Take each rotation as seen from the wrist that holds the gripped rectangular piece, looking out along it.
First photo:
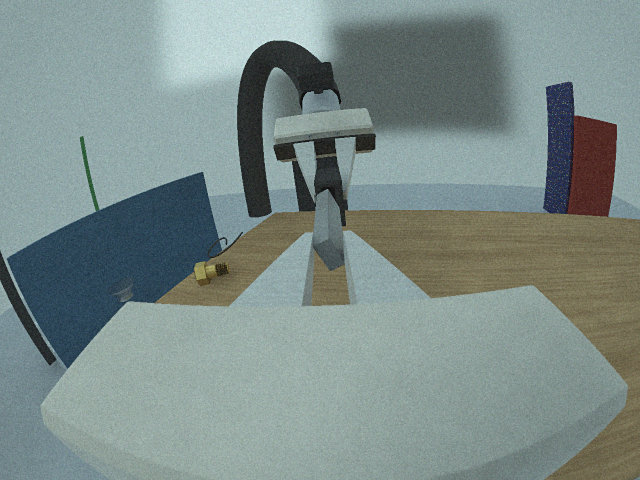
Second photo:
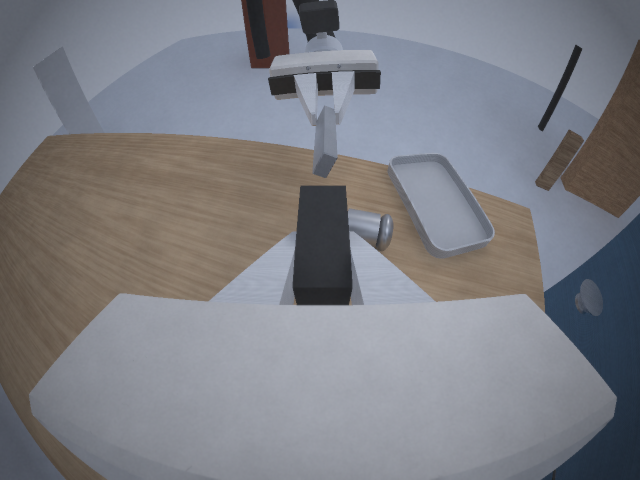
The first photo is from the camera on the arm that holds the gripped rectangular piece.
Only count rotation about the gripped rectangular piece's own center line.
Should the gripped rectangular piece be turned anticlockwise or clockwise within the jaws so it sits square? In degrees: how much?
clockwise, 28 degrees
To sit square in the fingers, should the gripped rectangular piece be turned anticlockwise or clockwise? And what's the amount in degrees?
clockwise, 28 degrees
